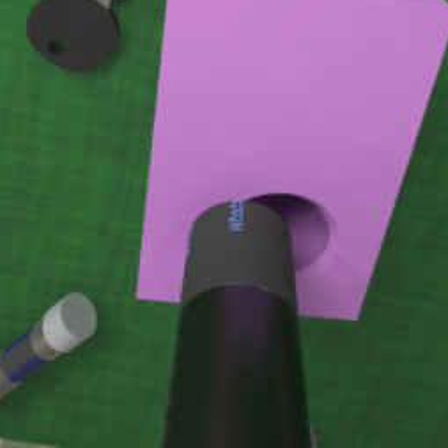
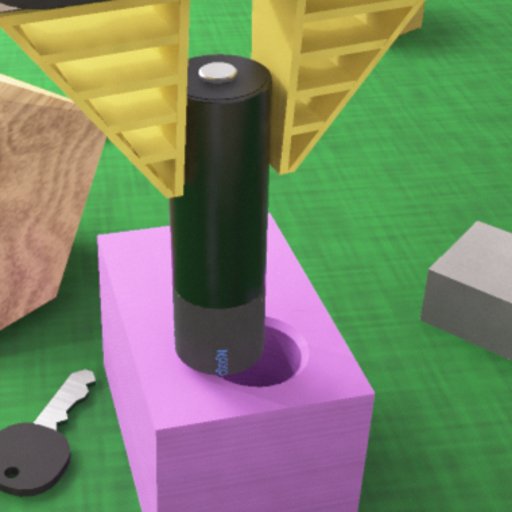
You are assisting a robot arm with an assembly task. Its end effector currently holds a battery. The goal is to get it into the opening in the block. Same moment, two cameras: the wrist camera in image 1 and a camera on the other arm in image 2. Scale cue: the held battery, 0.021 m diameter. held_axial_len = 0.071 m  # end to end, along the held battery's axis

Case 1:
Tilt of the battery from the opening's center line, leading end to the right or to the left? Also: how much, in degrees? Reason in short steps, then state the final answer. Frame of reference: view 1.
Leading end at (239, 239)
30 mm back along its center line: (237, 389)
If it were straight, that would be at (244, 387)
The difference has a component of 7.6 px to the left
At about 6.52 px/mm, that's 7.6 / 6.52 = 1.2 mm
Its rear end leans asin(1.2 / 30) = 2° that way, so its leading end points to the right
Answer: Right, 2°
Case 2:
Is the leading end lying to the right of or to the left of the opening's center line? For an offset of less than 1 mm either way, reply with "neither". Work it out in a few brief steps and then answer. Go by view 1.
Leading end at (239, 239), opening at (277, 242)
Gap along the axis ≈ 1.8 mm
Pushed straight in, it lands at (239, 233)
Its miss has a component of 37.1 px to the left
Scale that way ≈ 4.79 px/mm
Offset = 37.1 / 4.79 = 7.7 mm
Answer: Left
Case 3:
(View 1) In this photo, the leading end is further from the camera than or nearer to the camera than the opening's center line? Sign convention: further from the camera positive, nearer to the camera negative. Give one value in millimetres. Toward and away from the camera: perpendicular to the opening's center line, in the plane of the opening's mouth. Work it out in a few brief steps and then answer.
View 1: leading end at (239, 239), opening at (277, 242)
View 2: leading end at (219, 345), opening at (254, 349)
Let g be the gap along the axis, d the offset away from view 1's camera, and s the offset to the right in view 1
s ≈ -7.8 mm
In view 1 it looks -1.1 mm out along the axis: 0.71 g + 0.71 d + 0.03 s = -1.1
In view 2 it looks 0.4 mm out along the axis: 0.76 g - 0.55 d + 0.35 s = 0.4
Solving: g = 1.9 mm, d = -3.1 mm
Answer: -3.1
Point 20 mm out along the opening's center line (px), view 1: (287, 328)
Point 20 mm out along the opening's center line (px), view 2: (258, 281)
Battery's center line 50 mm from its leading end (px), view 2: (218, 163)
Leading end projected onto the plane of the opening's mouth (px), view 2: (219, 350)
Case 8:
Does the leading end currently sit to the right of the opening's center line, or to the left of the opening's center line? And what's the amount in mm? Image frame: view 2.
Left, 8.2 mm
